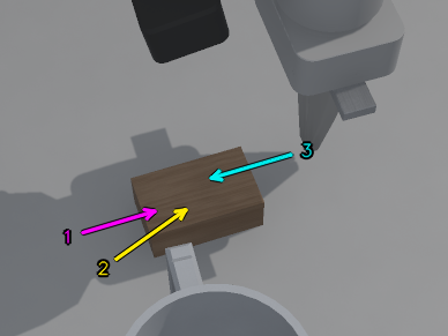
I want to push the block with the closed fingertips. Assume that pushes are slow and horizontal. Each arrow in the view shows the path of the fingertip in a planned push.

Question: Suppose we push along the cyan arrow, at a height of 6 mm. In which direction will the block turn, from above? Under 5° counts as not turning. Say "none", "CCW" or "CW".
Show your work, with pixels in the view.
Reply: The push goes from (290, 154) to (211, 178).
In the view, it goes mostly left.
The center of mass is at (197, 201). Projected to the push's height, it's at (197, 207).
The push's line passes above the center of mass.
Pushing left, above the center of mass, turns it counterclockwise.
Answer: CCW
